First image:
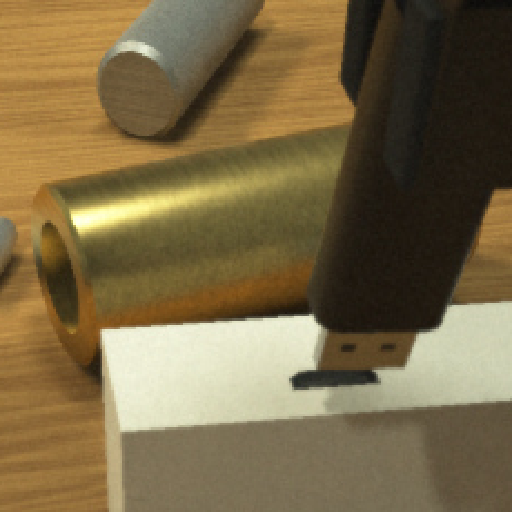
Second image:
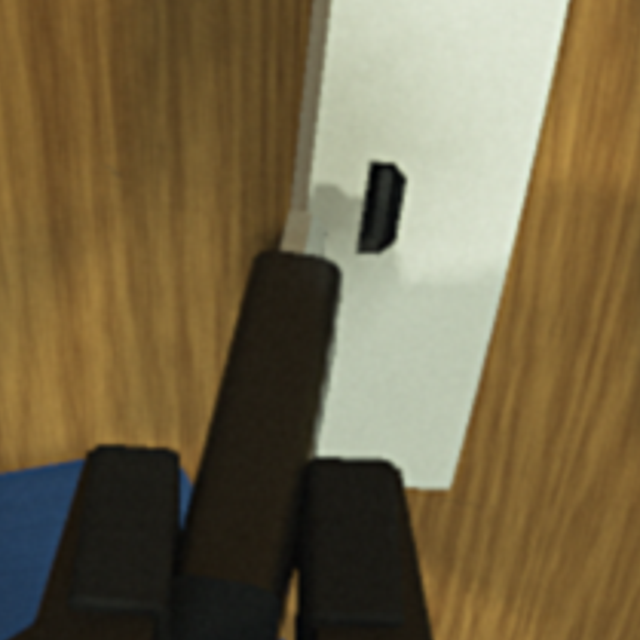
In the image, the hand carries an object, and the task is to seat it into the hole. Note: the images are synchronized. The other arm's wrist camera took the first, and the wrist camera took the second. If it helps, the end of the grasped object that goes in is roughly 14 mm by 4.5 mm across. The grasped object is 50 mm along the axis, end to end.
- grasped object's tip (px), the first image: (356, 359)
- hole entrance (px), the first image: (333, 377)
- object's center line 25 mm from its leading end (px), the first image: (406, 209)
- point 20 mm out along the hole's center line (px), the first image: (350, 259)
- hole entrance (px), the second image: (382, 209)
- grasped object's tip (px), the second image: (305, 254)
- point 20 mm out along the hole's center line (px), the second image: (390, 318)
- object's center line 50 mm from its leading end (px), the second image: (223, 627)
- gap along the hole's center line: 9.6 mm
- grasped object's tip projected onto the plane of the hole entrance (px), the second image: (306, 204)
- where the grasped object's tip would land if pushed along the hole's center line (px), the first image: (348, 413)

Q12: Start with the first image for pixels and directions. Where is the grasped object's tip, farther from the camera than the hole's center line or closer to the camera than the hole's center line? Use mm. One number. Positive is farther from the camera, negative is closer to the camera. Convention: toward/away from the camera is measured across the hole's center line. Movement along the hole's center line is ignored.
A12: -8.9

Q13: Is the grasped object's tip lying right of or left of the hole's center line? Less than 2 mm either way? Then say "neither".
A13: right

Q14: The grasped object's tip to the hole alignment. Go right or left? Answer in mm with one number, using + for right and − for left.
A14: -3.1

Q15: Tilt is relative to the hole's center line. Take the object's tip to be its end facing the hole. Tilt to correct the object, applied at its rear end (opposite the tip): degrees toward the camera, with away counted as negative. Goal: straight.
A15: -6°

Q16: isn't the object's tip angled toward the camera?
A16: no

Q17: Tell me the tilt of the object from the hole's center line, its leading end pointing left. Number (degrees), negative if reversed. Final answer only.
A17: 8

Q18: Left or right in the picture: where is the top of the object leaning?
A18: Right

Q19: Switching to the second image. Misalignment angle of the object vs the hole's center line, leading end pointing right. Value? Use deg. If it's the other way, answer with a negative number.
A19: 8
